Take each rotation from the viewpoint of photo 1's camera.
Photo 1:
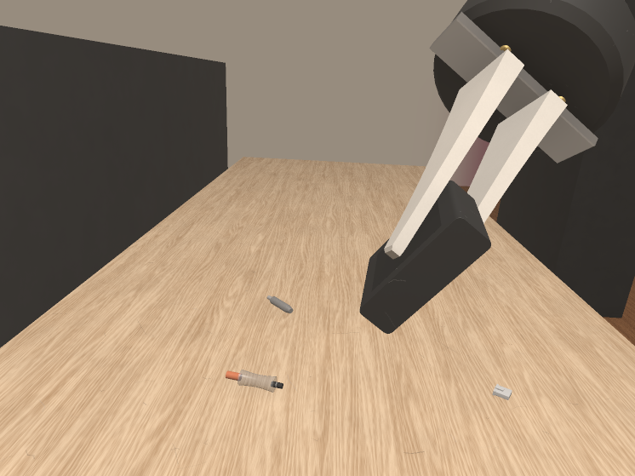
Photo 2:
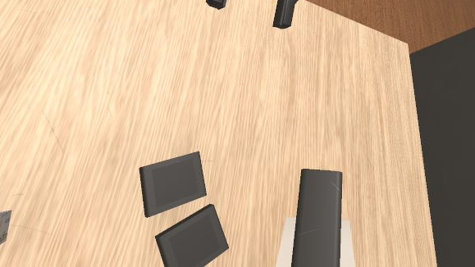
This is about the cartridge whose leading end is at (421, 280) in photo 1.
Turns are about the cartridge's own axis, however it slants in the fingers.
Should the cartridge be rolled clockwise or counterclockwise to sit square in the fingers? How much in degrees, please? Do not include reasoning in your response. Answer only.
0 deg
